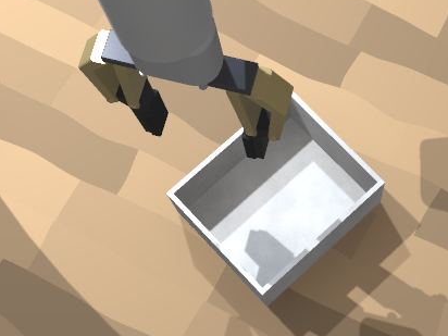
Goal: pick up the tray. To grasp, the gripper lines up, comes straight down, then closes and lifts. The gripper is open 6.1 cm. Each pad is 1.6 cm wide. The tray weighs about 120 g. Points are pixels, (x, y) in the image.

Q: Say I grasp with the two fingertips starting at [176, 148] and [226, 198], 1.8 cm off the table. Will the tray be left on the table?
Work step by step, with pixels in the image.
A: Way in: clear.
The fingers overlap it by 3.5 cm from their tips.
Width at the pads: 0.4 cm
Once gripped, the pads press on it head-on.
Weight: about 120 g
Center of mass: [278, 200], 6.1 cm horizontally from the middle of where it's gripped
The pads can hold that.
Answer: No.
